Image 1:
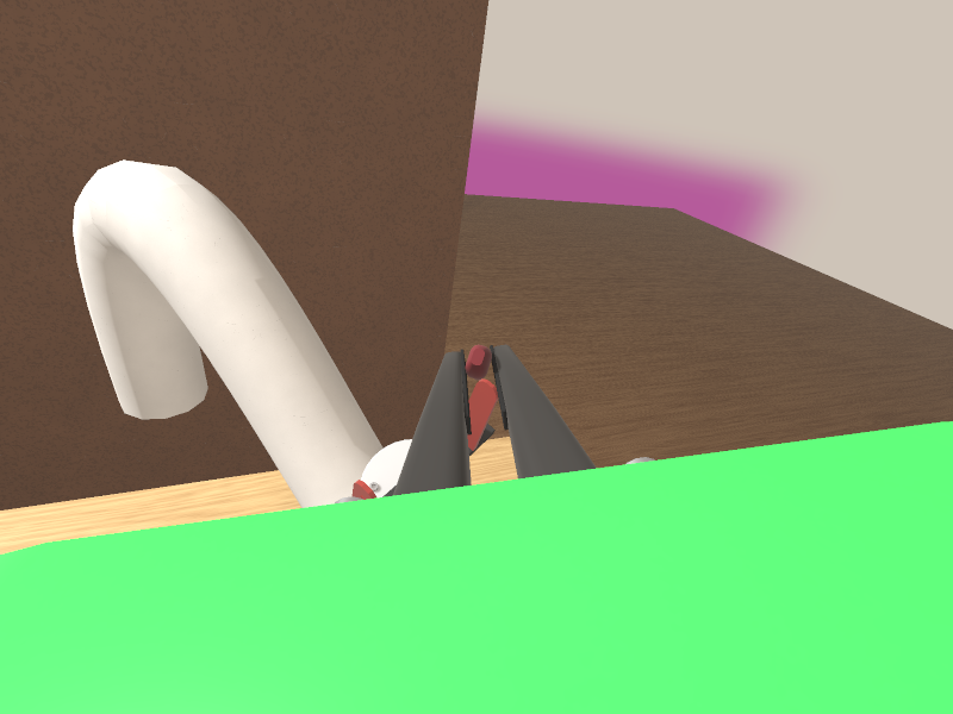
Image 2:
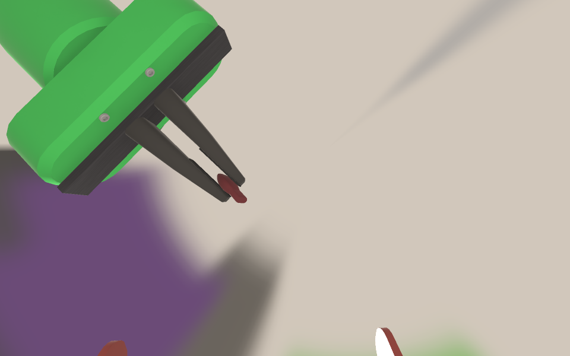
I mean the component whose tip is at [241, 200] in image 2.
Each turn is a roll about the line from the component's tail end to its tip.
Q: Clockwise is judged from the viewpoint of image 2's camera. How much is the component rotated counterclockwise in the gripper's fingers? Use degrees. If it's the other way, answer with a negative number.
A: 25

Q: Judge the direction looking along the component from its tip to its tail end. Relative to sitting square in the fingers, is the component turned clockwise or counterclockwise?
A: Counterclockwise
